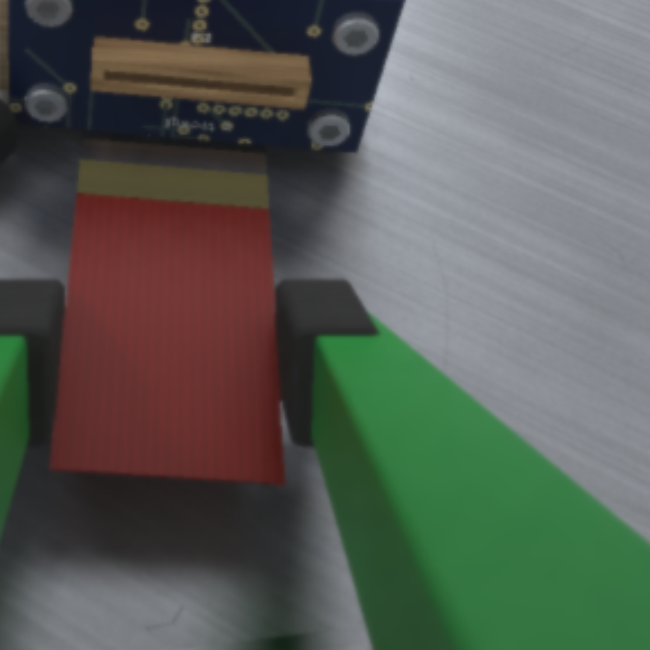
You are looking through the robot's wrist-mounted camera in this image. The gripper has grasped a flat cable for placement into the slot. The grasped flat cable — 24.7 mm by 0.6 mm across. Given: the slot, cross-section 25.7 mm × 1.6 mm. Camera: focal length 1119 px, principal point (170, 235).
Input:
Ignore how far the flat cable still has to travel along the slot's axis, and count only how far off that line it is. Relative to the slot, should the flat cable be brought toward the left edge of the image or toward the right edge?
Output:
It should be brought toward the right edge.
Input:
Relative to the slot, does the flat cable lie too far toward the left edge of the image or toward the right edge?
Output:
It lies too far toward the left edge.
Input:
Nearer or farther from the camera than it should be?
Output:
farther
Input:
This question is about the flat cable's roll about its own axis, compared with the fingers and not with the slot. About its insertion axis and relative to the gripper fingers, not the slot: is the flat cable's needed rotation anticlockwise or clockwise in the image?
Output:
anticlockwise
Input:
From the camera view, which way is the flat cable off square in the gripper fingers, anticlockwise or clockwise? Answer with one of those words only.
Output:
clockwise
